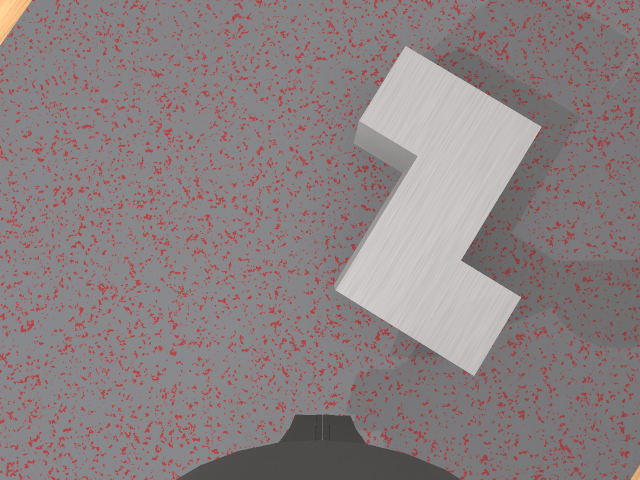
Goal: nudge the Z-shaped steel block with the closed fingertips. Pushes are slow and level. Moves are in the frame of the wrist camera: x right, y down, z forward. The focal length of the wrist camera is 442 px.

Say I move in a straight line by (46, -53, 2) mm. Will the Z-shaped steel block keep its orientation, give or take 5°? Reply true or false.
false

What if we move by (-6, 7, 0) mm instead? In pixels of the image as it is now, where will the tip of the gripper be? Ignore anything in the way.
(300, 454)

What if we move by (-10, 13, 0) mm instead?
(289, 474)
